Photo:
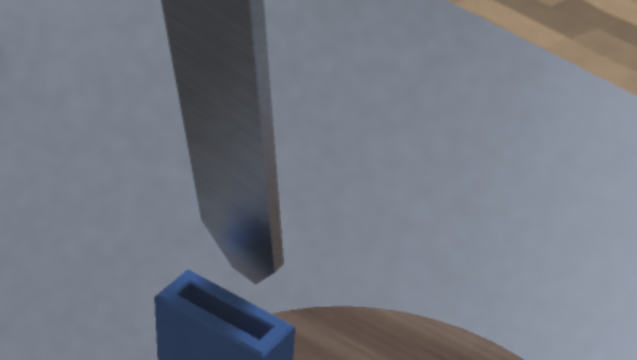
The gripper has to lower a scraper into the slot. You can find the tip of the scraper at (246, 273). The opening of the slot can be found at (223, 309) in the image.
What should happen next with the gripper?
Swing the scraper's back end 5.0° right and 15.6° to the far side, pivoting on its lower end. Twist it 5.6° counterclockwise, as seen from its back end. Shift the scraper 2.9 mm left and 5.8 mm to the near side. Then slide it straight in.
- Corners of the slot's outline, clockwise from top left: (176, 292), (190, 281), (272, 326), (259, 338)
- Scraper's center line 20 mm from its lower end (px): (234, 186)
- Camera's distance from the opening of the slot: 15.3 cm
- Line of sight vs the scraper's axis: 32.2°
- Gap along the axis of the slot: 1.2 mm
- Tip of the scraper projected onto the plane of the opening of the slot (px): (246, 280)
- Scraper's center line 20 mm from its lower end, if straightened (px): (249, 154)
